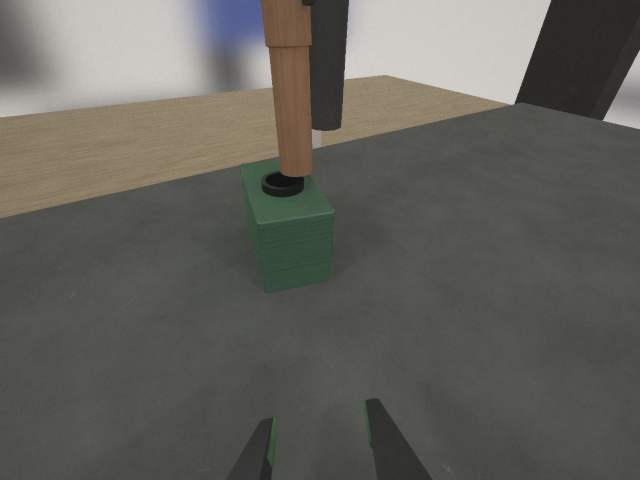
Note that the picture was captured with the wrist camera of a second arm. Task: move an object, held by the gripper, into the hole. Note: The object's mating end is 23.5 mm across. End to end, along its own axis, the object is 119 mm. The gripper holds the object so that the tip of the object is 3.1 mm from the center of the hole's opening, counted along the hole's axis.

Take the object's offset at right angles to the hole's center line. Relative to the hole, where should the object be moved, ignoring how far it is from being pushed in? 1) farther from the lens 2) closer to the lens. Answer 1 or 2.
2
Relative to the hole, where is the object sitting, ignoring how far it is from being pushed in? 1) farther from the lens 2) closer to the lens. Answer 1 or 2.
1
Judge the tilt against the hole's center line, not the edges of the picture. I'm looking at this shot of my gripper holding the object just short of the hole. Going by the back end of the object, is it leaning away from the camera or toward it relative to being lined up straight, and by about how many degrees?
Away from the camera, 3°
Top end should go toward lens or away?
toward
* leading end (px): (296, 170)
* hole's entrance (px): (282, 179)
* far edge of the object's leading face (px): (296, 164)
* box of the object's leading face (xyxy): [280, 164, 313, 176]
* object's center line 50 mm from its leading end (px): (291, 95)
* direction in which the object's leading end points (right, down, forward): [0.02, 0.83, 0.55]
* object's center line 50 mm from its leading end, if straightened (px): (295, 96)
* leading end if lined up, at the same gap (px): (282, 175)
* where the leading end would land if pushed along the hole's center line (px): (296, 174)
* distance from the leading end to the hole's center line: 13 mm
